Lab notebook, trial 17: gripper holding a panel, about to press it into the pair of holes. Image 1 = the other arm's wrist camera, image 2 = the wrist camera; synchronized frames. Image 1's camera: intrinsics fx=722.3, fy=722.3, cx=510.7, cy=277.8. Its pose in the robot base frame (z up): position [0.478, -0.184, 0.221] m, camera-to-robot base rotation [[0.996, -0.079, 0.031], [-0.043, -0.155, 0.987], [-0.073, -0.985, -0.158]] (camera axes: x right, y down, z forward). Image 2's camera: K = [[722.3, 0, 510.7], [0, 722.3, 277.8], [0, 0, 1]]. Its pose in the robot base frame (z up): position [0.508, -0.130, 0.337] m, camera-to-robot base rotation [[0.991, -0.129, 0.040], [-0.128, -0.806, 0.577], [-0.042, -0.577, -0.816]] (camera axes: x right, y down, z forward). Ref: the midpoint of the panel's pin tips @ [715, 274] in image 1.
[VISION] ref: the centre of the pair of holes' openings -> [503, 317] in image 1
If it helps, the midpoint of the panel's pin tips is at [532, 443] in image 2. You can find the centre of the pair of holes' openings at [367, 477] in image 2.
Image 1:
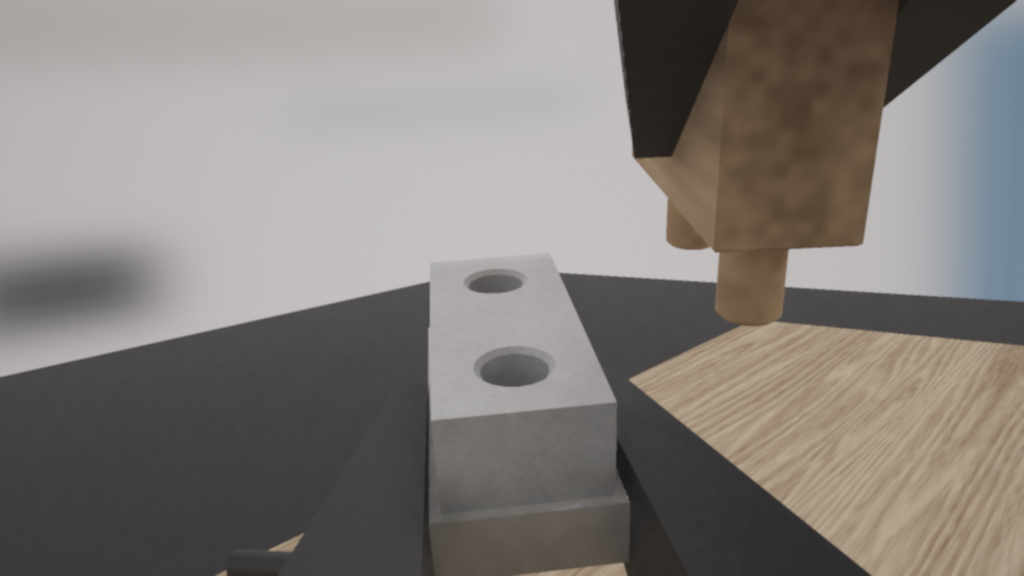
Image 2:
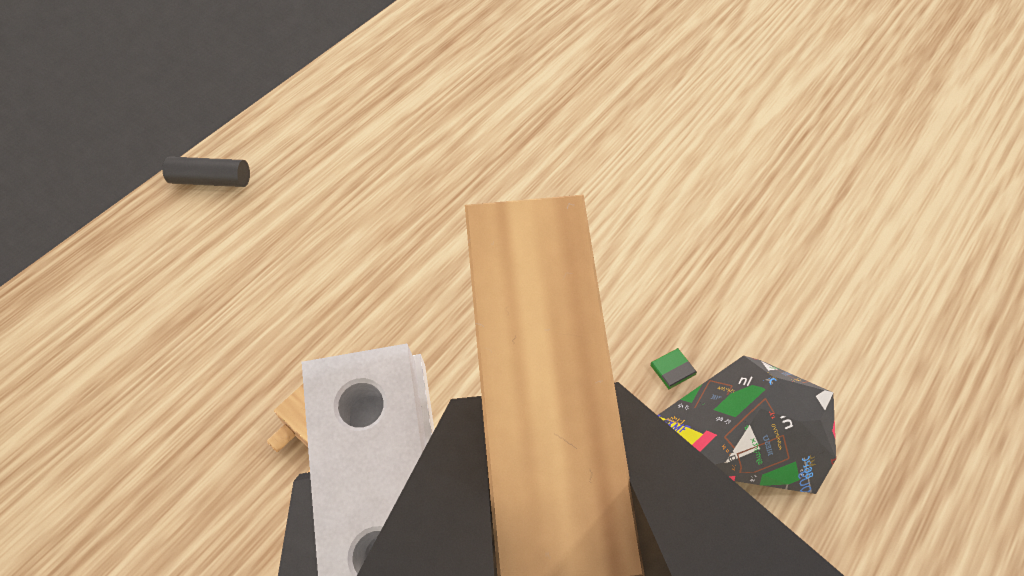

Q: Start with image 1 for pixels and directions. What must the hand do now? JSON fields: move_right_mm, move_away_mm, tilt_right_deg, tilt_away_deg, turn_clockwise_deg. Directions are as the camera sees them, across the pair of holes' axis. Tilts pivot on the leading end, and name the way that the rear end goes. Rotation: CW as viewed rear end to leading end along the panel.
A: {"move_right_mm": -32.3, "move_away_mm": -7.7, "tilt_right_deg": 0, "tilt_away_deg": -1, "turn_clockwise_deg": -5}
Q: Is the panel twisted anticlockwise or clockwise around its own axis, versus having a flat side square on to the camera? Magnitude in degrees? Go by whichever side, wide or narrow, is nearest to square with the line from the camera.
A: Anticlockwise, 18°
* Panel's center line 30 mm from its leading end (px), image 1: [729, 73]
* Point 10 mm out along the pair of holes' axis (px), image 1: [500, 256]
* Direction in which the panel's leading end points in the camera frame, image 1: [0.04, 0.93, 0.37]
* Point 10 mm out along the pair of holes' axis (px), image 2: [358, 470]
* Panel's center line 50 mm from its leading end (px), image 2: [545, 377]
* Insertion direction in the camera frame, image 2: [0.00, 0.37, 0.93]
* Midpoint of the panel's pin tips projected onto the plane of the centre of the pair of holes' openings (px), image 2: [531, 447]
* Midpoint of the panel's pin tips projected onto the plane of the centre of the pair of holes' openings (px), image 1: [714, 299]
